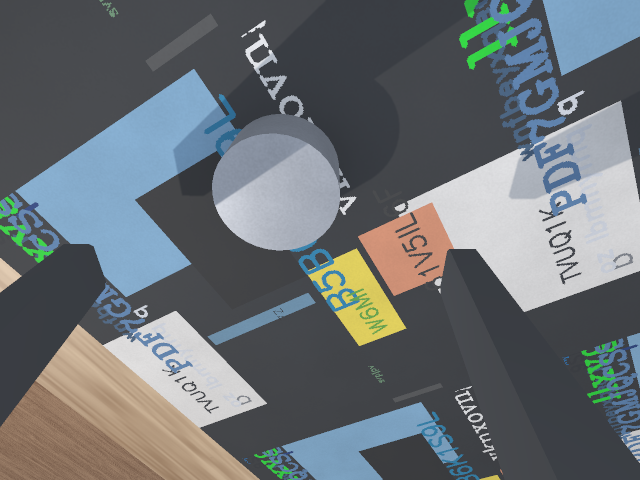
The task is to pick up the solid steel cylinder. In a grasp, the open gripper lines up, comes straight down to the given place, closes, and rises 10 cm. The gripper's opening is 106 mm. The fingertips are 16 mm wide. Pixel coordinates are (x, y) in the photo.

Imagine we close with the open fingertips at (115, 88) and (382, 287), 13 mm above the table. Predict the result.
It's held firmly, and lifts cleanly.
